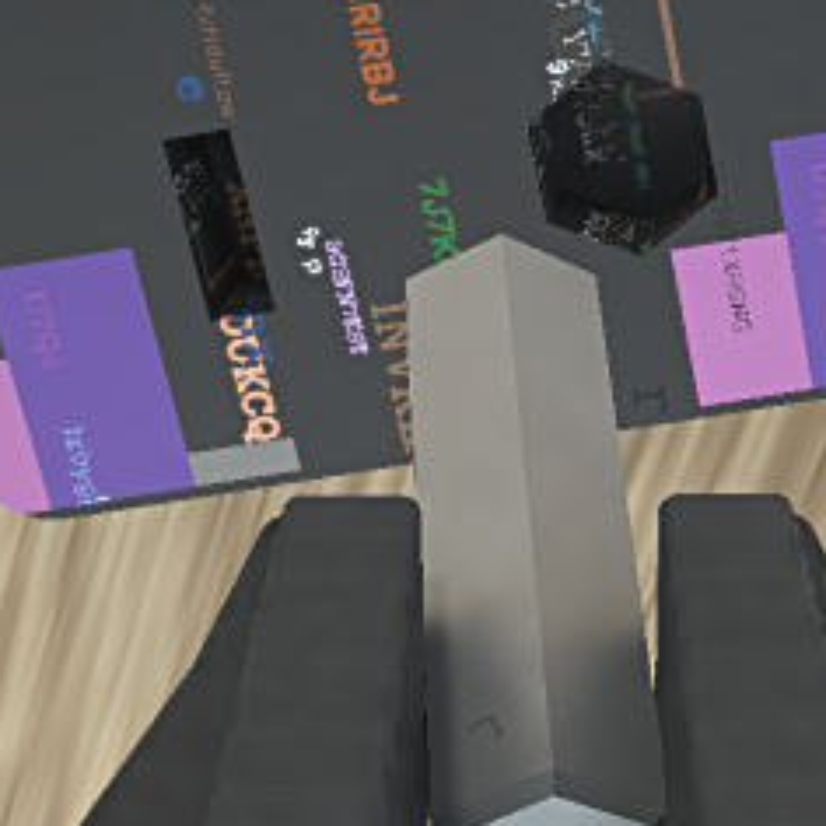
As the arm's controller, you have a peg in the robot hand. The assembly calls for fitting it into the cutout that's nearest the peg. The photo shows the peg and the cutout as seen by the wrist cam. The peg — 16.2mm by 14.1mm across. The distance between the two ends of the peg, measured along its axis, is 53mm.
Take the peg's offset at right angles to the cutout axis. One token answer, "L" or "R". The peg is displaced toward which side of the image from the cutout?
L
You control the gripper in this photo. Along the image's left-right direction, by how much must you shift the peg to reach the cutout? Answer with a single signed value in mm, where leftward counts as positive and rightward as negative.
-6.8 mm
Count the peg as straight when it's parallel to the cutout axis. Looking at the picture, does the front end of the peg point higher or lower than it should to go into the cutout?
higher
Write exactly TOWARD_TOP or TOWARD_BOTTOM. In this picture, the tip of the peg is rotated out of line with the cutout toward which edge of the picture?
TOWARD_TOP
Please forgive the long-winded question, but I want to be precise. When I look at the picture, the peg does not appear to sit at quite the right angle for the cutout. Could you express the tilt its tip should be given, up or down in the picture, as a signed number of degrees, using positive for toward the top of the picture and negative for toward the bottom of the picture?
-22.4°
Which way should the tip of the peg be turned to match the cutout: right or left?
Right
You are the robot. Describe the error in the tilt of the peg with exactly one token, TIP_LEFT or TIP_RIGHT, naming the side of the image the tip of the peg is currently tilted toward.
TIP_LEFT
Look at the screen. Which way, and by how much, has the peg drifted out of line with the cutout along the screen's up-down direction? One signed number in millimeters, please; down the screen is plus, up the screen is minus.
+1.9 mm
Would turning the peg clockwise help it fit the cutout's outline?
No.
